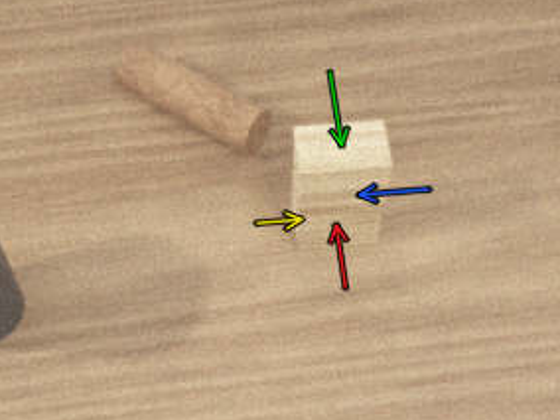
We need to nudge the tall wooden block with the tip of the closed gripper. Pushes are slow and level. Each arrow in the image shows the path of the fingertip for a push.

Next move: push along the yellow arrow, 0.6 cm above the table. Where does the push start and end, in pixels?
From [256, 223] to [301, 219]

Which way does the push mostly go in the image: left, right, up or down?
right

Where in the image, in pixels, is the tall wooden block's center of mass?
[338, 188]

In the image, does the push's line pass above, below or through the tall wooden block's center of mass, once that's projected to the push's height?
Through it

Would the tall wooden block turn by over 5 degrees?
No.
